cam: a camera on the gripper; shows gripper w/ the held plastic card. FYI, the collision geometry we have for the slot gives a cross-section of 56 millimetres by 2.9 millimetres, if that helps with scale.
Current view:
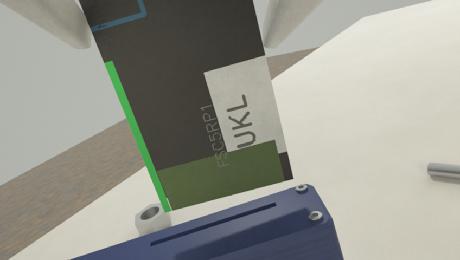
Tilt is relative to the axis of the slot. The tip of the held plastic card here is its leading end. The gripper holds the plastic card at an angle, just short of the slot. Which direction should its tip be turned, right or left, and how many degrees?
Right, 4 degrees

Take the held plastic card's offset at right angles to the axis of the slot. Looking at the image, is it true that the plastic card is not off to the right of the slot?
No

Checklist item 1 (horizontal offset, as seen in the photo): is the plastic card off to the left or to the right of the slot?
Right

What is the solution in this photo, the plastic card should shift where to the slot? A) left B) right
A
